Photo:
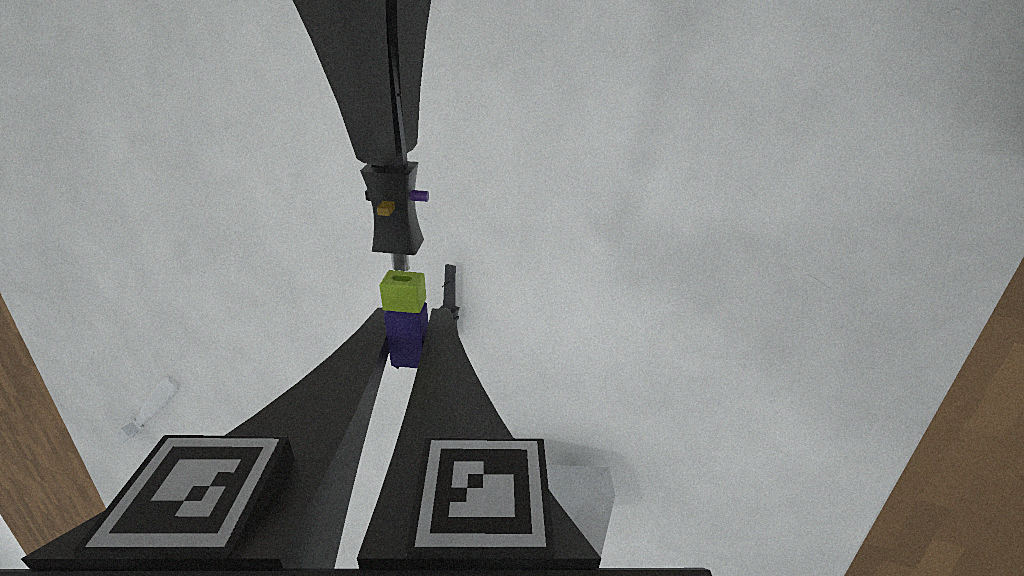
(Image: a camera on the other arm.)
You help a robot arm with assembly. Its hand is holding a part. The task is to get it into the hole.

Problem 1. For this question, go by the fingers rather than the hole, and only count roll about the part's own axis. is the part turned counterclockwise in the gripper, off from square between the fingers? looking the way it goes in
yes
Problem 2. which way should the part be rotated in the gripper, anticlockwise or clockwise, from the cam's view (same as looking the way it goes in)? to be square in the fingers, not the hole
clockwise
